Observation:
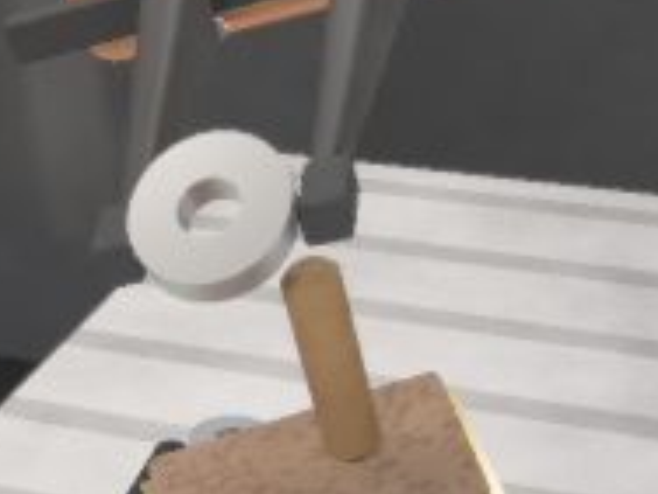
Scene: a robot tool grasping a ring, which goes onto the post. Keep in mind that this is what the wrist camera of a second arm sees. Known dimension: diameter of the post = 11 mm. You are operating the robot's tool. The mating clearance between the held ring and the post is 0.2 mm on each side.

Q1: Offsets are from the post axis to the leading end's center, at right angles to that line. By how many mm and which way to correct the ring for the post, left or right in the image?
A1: 13 mm right
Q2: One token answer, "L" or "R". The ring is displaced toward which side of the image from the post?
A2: L
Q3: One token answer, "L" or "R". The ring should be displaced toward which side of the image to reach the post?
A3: R
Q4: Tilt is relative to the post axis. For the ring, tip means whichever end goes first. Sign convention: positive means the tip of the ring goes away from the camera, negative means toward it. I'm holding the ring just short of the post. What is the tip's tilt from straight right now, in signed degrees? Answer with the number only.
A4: 33
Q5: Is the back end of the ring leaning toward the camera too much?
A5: Yes
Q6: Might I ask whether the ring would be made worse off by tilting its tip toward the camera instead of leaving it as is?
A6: No
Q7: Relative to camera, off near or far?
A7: Far
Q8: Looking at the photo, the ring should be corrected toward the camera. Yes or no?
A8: Yes
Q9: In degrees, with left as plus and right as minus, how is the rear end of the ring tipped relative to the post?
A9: +5°
